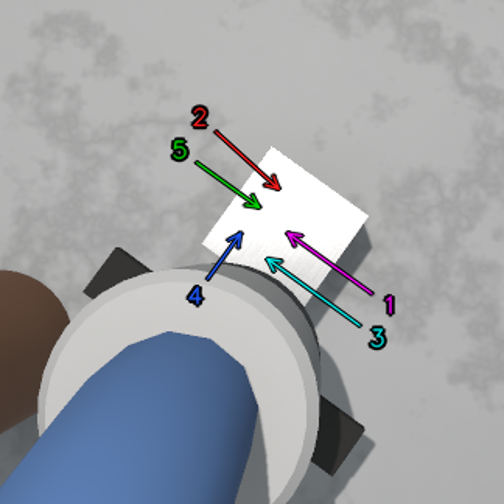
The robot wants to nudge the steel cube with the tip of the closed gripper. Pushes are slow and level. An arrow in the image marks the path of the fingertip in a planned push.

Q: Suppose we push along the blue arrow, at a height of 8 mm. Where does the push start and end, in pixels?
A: From (207, 278) to (240, 233)

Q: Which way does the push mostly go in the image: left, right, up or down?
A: up

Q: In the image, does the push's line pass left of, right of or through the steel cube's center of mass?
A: Left of it

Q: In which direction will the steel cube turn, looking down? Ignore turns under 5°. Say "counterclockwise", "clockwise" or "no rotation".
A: clockwise
